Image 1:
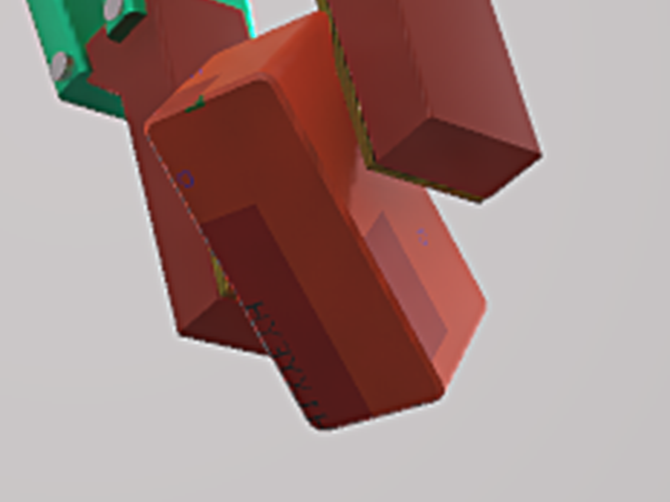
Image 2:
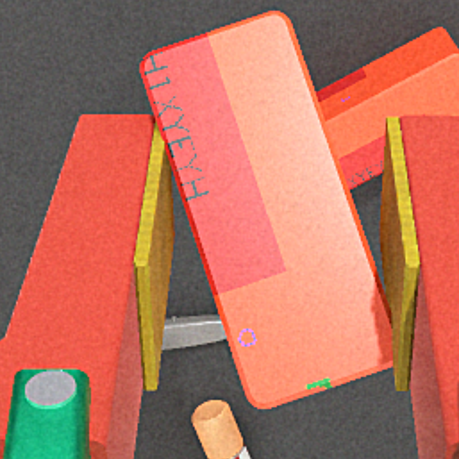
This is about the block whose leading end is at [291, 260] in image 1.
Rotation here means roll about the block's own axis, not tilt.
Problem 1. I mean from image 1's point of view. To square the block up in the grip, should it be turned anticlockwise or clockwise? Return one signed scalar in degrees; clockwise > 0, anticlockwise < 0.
-19
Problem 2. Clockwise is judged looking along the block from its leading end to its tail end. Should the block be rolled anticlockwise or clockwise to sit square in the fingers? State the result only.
Anticlockwise
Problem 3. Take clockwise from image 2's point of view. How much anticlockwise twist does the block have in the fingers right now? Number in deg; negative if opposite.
19
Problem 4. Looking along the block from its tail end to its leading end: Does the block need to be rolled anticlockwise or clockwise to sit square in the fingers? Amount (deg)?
Clockwise, 19 degrees
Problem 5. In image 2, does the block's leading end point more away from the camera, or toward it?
Away
